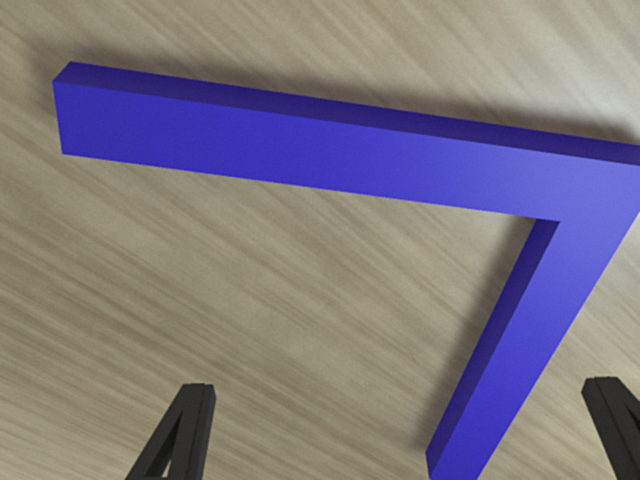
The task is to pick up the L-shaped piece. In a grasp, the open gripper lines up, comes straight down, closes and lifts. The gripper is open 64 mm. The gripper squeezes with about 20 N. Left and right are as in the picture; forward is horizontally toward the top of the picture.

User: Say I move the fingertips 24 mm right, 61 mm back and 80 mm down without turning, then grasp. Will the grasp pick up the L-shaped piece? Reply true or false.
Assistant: false

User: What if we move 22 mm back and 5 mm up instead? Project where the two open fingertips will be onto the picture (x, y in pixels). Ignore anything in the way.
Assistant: [224, 479] and [558, 475]

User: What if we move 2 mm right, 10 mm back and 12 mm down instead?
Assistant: [238, 372] and [556, 366]

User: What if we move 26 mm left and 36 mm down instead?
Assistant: [124, 256] and [408, 250]
